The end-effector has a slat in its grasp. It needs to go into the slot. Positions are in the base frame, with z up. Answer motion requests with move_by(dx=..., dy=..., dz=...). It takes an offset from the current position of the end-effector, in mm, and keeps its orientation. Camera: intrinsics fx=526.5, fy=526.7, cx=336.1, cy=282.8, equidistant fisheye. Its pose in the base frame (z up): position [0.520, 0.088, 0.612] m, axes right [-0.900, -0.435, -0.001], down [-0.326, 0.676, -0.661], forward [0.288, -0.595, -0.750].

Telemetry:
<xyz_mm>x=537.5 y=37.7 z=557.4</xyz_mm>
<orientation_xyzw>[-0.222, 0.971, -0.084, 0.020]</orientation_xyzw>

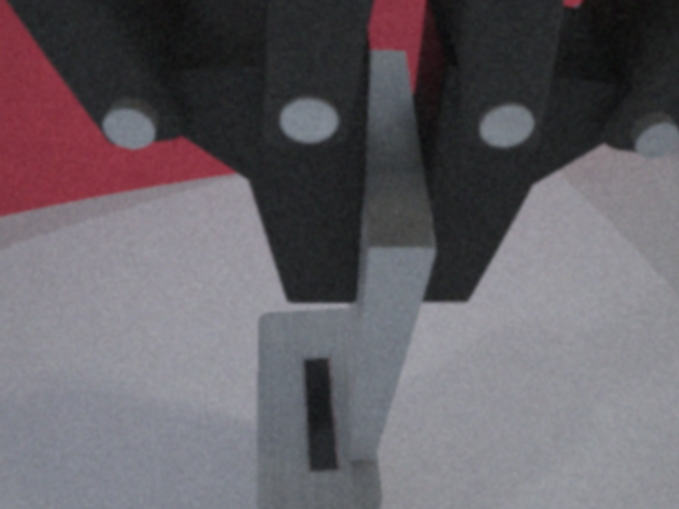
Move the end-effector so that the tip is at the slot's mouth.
move_by(dx=8.6, dy=5.3, dz=-4.6)
